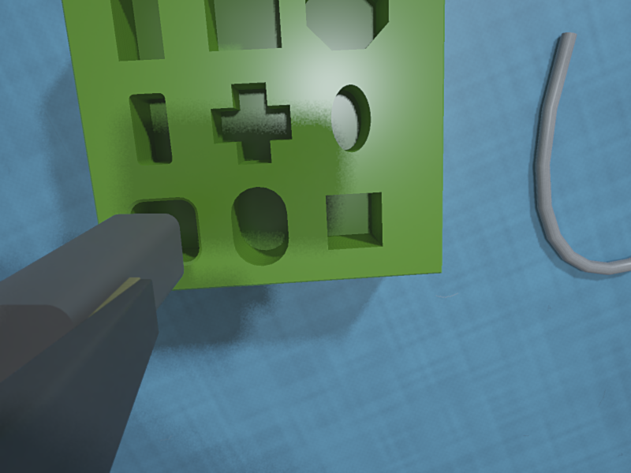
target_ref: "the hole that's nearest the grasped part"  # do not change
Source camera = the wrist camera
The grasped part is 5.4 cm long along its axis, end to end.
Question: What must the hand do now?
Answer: Tilt the grasped part's tail end 3° right and 4° up in the image, pivoting on its tip. Roll it 2° counterclockwise, as seen from its tail end. Shift the grasped part 4 mm left and 3 mm down in the image. Then guide it straight in.
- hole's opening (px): [164, 233]
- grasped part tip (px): [146, 248]
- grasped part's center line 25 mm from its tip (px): [103, 285]
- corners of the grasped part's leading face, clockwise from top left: [104, 214], [178, 213], [185, 281], [115, 282]
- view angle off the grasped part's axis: 27°
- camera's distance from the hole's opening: 16.3 cm
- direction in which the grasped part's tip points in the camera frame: [0.01, -0.30, 0.95]
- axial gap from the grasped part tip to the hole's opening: 34 mm
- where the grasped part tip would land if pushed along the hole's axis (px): [177, 223]
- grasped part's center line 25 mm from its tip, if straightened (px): [109, 277]
